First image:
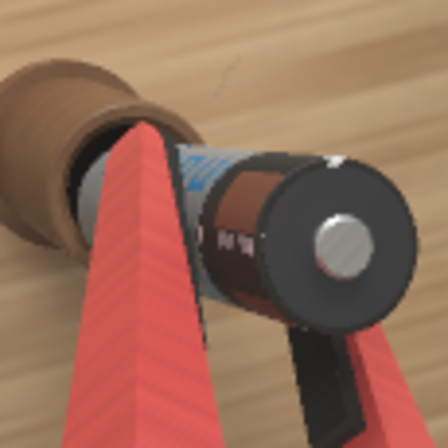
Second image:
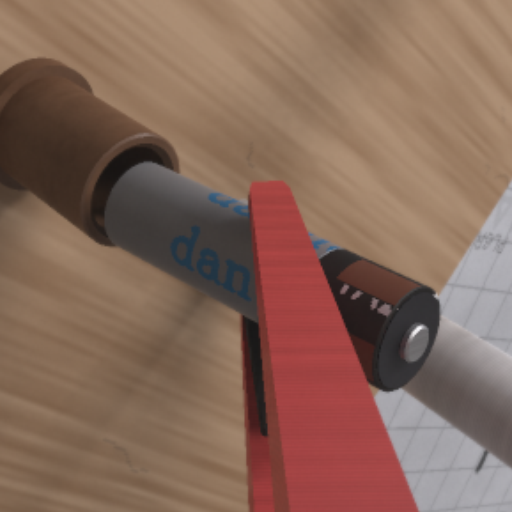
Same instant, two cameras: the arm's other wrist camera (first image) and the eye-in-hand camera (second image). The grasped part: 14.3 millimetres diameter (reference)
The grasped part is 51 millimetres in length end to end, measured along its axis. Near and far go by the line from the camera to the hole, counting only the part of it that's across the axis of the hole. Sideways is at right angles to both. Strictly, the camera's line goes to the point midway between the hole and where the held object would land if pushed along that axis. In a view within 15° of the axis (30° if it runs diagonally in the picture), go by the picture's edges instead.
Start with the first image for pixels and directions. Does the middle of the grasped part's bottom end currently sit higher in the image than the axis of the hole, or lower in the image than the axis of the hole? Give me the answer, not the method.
Lower

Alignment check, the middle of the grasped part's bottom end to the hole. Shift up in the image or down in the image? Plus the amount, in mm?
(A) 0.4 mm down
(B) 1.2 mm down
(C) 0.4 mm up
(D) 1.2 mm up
D

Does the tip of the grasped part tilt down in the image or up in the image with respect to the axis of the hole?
Down
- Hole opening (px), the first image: [133, 191]
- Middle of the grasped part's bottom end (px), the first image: [139, 207]
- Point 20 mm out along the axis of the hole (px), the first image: [196, 225]
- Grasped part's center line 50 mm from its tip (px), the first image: [338, 246]
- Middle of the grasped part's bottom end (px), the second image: [136, 204]
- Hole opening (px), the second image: [133, 191]
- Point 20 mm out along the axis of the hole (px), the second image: [216, 249]
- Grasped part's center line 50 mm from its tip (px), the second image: [409, 340]
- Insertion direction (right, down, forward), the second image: [-0.57, -0.35, 0.74]
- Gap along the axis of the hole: 2.5 mm
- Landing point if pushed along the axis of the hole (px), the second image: [127, 197]
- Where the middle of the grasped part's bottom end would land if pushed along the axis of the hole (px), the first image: [132, 203]
